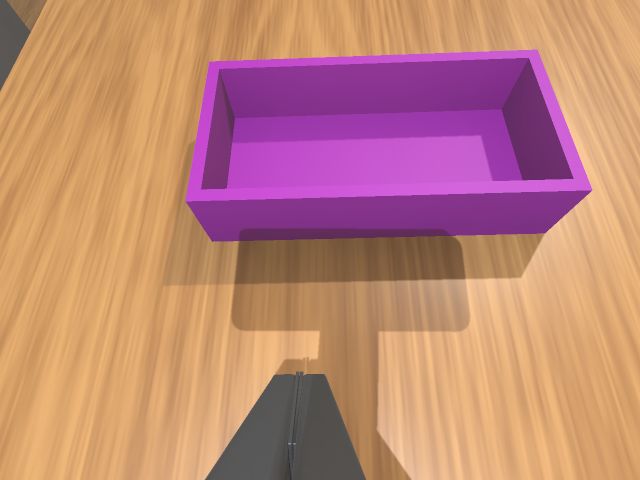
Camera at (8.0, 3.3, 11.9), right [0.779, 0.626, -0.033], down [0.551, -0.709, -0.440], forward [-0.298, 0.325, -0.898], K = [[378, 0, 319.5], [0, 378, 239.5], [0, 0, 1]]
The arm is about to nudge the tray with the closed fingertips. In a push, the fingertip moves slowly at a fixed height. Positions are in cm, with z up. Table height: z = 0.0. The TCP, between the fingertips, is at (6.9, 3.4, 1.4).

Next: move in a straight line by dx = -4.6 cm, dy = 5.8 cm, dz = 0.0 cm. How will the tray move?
It slides, and turns clockwise by about 20° (seen from above).

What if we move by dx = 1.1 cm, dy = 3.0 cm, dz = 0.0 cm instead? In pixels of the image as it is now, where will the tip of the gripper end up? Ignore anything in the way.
(403, 324)

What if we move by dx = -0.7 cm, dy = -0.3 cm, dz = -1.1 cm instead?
(276, 386)
